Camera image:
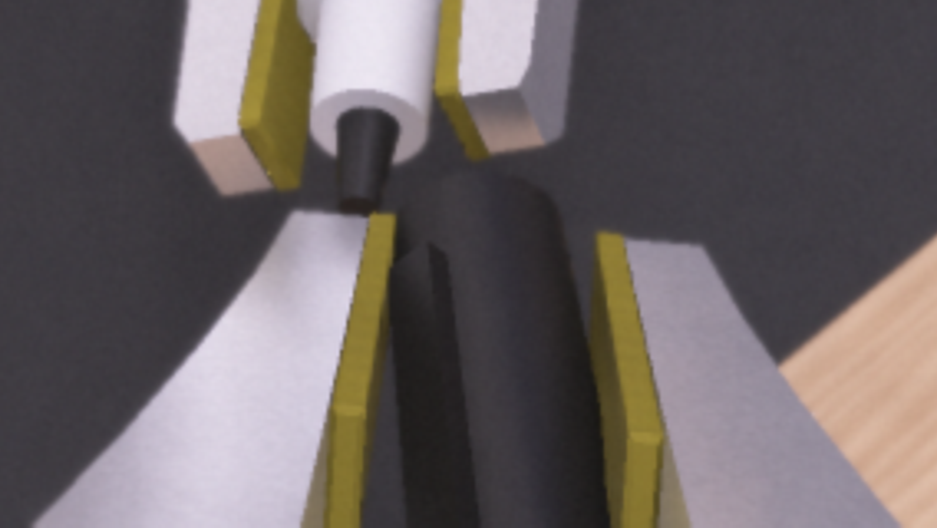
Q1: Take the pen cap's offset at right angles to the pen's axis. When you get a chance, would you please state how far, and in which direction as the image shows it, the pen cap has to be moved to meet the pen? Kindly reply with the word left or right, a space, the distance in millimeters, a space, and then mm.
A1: left 10.9 mm
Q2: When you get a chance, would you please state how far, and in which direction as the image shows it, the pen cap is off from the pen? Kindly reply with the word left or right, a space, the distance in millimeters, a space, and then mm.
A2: right 10.9 mm
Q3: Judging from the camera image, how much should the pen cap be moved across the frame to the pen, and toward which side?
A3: 10.9 mm toward the left
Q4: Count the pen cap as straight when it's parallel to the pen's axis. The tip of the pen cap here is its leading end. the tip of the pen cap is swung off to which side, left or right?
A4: left
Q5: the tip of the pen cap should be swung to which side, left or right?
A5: right
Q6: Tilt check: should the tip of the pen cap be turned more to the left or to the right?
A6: right
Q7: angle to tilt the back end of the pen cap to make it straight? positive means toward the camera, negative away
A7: -8°
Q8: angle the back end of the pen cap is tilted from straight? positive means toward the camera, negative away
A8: +8°
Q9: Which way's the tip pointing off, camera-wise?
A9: Away from the camera.
